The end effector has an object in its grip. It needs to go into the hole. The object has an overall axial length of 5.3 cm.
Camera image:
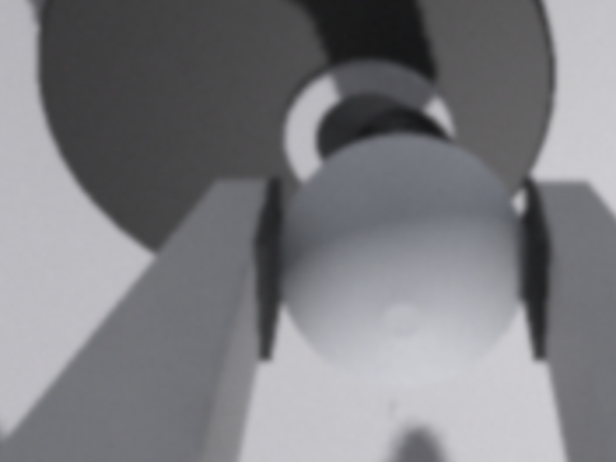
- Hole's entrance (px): (369, 140)
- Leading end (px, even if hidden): (402, 155)
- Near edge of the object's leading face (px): (402, 108)
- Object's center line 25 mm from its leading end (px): (402, 222)
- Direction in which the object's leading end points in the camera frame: [0.00, -0.39, 0.92]
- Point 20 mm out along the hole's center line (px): (368, 209)
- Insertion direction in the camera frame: [-0.01, -0.54, 0.84]
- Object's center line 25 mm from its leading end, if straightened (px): (405, 249)
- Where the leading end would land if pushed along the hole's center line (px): (401, 123)
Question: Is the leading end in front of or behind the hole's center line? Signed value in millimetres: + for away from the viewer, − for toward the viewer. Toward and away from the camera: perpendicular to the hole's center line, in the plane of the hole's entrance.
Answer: -3.2
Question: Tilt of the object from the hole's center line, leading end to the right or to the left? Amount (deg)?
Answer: 1° right
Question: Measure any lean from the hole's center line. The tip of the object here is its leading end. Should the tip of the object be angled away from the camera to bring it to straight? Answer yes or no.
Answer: no
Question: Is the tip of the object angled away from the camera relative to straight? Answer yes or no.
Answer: yes
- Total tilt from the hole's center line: 10°
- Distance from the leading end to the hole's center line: 6.2 mm
